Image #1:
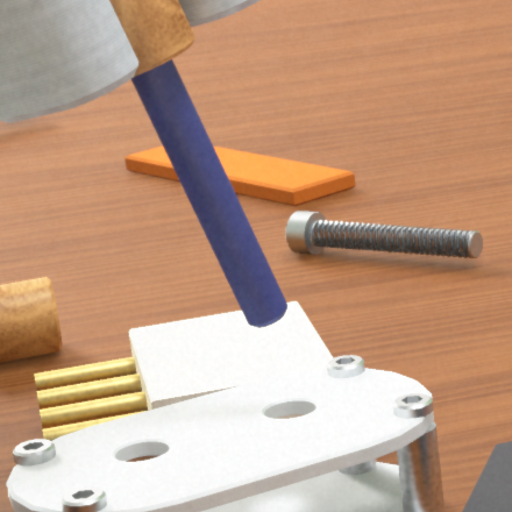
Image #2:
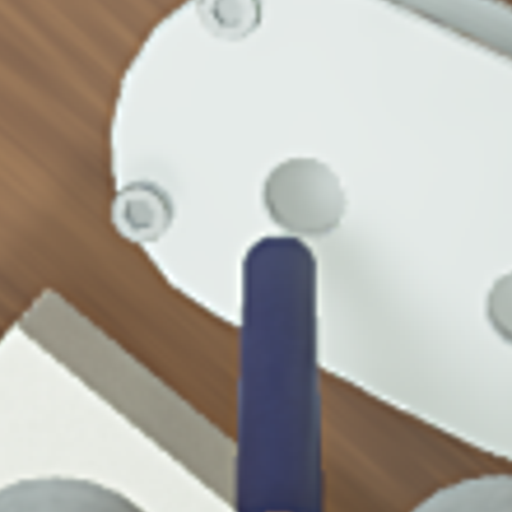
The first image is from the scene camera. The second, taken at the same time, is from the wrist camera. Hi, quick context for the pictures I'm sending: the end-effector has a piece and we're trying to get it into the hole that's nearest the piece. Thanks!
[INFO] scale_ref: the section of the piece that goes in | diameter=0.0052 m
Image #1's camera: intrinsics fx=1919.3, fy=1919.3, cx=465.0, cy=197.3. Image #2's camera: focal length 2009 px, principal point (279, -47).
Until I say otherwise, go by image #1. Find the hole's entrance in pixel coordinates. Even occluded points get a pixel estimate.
(290, 408)

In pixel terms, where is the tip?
(270, 319)

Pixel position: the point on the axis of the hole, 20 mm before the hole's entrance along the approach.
(270, 250)

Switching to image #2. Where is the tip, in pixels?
(279, 260)

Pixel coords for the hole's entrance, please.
(303, 197)

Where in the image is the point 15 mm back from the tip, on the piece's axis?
(279, 387)

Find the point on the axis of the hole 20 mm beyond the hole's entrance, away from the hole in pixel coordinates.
(242, 293)

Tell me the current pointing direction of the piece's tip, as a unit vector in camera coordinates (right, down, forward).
[0.00, -0.41, 0.91]

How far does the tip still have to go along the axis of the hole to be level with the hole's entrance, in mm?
11.4 mm

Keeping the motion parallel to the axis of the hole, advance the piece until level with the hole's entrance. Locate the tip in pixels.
(311, 208)

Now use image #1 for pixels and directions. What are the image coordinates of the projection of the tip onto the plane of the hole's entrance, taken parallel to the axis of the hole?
(281, 409)

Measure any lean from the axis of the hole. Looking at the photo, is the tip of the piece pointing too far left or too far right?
It's pointing too far right.

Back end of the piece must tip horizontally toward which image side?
Right

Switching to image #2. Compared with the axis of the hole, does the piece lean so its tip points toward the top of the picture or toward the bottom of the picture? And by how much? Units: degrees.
12° up
